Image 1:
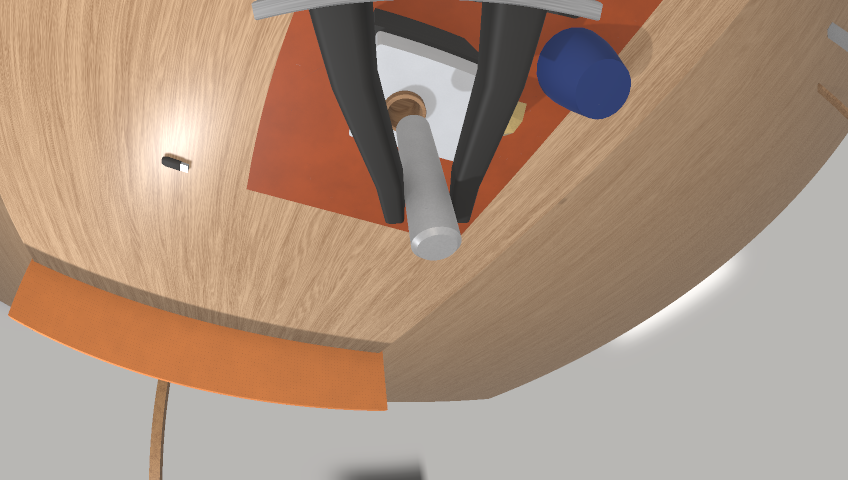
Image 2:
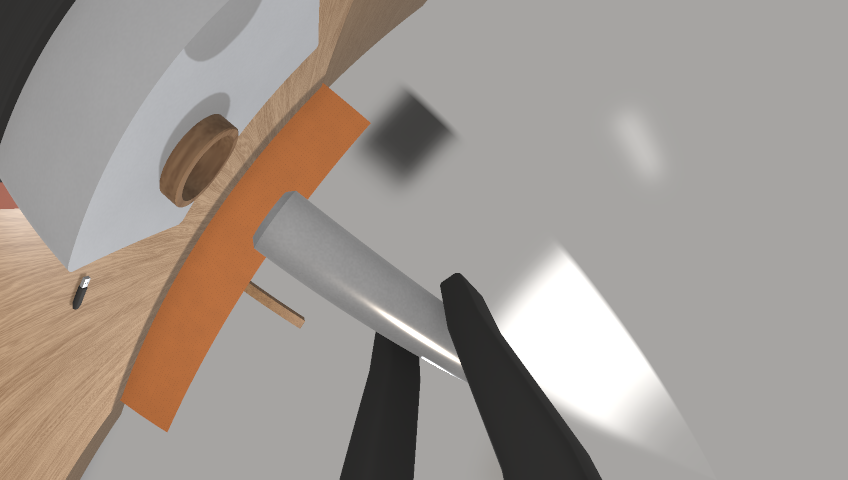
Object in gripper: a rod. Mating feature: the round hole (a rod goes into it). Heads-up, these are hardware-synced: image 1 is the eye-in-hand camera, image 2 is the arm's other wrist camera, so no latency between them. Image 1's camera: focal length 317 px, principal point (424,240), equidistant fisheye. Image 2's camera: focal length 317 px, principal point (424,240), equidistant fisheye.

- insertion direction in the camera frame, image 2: [-0.72, -0.59, -0.37]
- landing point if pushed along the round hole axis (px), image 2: (206,163)
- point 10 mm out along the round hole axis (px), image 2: (232,188)
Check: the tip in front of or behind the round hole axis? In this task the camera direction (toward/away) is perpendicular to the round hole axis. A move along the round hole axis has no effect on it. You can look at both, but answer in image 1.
in front
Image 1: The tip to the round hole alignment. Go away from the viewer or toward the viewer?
away
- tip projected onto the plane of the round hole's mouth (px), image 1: (408,110)
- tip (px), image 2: (269,214)
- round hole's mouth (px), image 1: (404,114)
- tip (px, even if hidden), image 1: (412,127)
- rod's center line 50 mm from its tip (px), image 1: (423,181)
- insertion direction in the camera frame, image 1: [-0.13, -0.76, 0.63]
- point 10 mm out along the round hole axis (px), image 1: (406,121)
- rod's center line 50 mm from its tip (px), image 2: (404,312)
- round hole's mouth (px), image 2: (208,168)
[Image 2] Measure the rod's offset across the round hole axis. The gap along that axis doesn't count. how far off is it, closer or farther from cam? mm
closer, 4 mm
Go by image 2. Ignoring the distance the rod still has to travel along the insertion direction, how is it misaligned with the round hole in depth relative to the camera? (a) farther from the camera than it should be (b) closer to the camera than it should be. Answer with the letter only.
b
